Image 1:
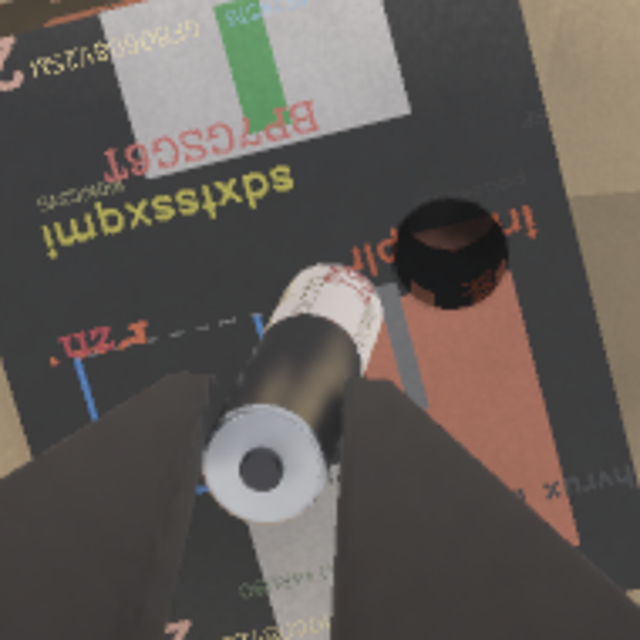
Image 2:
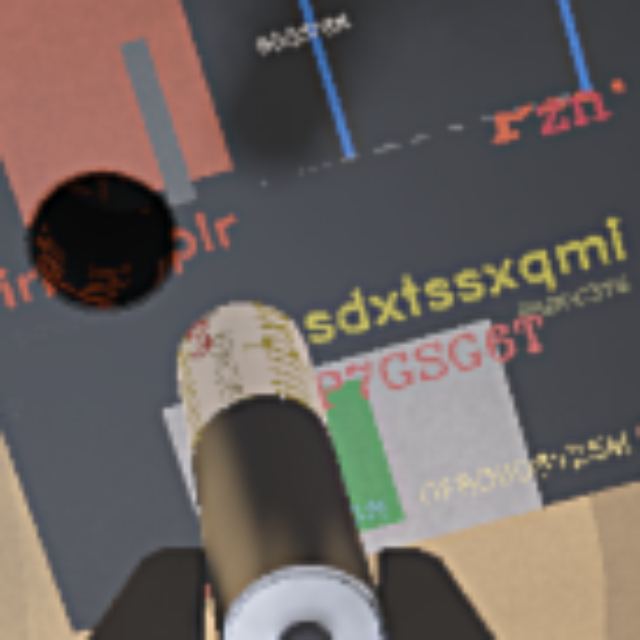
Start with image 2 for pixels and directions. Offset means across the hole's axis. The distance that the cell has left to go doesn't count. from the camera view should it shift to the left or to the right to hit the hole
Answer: to the left
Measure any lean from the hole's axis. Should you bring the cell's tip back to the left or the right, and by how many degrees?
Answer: The right, 5°
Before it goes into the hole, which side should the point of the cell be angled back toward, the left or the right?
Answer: It should be angled back toward the right.
